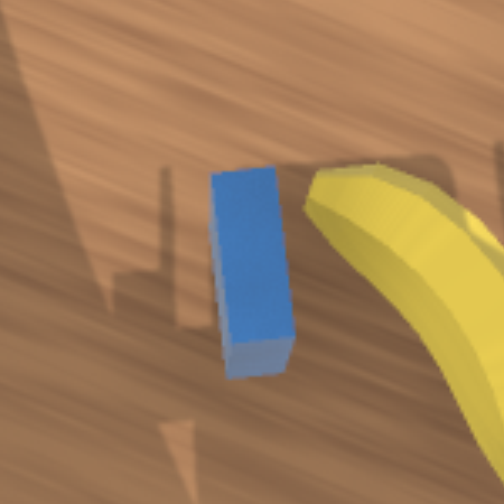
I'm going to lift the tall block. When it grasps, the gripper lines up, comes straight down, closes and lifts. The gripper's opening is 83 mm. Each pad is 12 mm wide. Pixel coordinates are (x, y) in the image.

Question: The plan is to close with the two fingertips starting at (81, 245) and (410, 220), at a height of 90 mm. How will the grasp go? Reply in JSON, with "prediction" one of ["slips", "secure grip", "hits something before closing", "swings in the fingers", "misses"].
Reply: {"prediction": "misses"}
